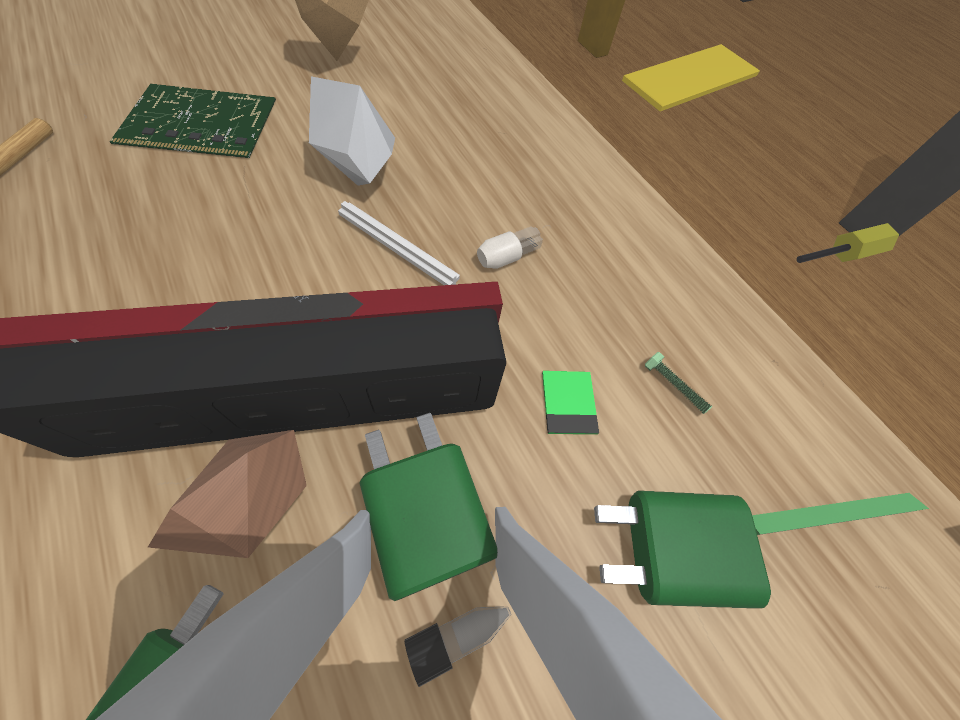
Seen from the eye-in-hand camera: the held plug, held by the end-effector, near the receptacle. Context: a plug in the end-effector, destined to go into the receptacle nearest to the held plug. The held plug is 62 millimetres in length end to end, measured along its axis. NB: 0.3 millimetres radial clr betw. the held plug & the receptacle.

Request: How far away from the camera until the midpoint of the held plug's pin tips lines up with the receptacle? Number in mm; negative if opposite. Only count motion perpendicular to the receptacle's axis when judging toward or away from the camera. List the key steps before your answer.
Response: Leading end at [398, 424], receptacle at [425, 395]
Gap along the axis ≈ 5.8 mm
Pushed straight in, it lands at [397, 411]
Its miss has a component of 12.8 px further from the camera
Scale that way ≈ 0.93 px/mm
Offset = 12.8 / 0.93 = 13.8 mm
=> -13.8
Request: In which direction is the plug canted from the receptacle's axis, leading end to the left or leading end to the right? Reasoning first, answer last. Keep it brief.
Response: Leading end at [398, 424]
50 mm back along its center line: [436, 544]
If it were straight, that would be at [408, 552]
The difference has a component of 28.5 px to the right
At about 2.75 px/mm, that's 28.5 / 2.75 = 10.4 mm
Its back end leans asin(10.4 / 50) = 12° that way, so its leading end points to the left
=> left
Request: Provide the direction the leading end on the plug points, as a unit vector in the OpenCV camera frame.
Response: [-0.36, -0.83, 0.42]
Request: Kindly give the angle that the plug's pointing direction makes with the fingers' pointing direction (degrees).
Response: 65°
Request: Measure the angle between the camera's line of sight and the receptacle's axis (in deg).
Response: 67°
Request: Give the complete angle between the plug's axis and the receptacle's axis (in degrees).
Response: 12°
